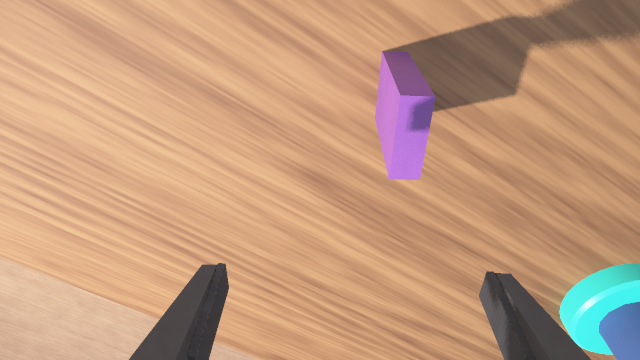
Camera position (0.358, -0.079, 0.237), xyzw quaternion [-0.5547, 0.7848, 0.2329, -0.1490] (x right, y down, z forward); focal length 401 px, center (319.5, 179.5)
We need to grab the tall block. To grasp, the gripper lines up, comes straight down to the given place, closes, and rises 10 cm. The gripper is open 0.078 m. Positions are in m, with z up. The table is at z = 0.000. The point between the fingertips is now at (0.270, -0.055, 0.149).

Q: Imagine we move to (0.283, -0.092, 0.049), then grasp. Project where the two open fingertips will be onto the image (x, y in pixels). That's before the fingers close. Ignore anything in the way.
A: (328, 87) and (489, 91)

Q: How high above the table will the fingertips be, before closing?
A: 0.049 m

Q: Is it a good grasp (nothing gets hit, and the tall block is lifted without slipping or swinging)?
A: Yes.

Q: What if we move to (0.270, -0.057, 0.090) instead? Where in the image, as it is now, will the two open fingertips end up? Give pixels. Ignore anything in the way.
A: (260, 174) and (441, 179)

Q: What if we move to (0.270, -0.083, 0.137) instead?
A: (312, 228) and (558, 235)

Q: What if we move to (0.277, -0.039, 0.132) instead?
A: (186, 235) and (413, 242)

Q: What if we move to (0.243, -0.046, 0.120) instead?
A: (252, 272) and (445, 278)

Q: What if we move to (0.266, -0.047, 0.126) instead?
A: (225, 242) and (439, 249)

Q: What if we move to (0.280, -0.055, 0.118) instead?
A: (233, 193) and (450, 199)
